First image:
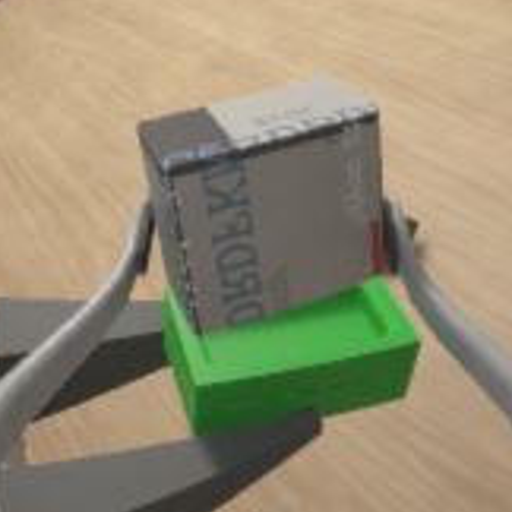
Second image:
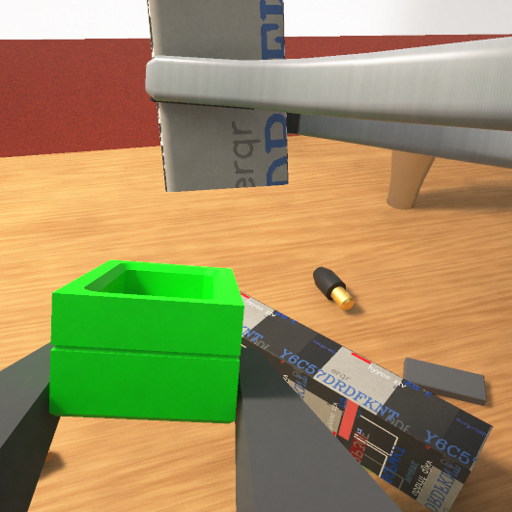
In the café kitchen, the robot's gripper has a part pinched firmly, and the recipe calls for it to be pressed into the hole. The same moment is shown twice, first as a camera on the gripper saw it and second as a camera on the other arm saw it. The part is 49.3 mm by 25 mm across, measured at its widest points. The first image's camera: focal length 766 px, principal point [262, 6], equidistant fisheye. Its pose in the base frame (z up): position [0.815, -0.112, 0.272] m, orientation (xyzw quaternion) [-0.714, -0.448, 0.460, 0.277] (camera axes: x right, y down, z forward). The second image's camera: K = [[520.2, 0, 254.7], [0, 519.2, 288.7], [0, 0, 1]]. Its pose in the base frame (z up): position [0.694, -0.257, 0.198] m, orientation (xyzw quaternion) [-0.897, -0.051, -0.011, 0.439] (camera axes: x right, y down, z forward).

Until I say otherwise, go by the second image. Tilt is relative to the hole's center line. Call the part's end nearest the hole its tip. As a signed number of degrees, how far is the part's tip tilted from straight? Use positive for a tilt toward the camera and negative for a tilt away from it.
-8°
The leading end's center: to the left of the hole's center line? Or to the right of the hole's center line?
Right
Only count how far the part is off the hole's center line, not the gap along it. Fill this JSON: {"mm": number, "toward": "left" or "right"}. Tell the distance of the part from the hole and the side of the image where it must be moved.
{"mm": 12.4, "toward": "left"}
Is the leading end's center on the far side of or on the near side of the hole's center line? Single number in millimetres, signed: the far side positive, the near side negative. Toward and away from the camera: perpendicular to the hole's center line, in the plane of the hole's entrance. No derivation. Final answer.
-11.4
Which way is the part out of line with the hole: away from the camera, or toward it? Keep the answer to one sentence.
It is out of line toward the camera.
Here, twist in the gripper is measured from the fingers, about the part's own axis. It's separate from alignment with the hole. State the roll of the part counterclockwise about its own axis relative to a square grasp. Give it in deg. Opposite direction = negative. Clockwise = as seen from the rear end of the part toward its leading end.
21
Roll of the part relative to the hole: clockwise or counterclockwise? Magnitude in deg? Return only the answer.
Counterclockwise, 4°
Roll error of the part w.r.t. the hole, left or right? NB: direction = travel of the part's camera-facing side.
Right
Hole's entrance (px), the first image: [290, 314]
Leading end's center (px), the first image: [275, 278]
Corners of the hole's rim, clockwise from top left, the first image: [189, 295], [355, 269], [393, 329], [213, 364]
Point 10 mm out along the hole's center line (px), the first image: [294, 288]
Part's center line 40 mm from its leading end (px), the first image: [257, 133]
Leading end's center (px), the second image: [218, 176]
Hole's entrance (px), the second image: [163, 277]
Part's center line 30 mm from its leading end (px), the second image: [209, 41]
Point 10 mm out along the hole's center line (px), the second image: [165, 240]
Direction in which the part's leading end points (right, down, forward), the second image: [0.05, 0.95, 0.31]
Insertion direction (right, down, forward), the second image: [-0.08, 0.98, 0.16]
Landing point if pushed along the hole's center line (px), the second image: [210, 287]
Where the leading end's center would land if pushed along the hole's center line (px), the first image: [267, 353]
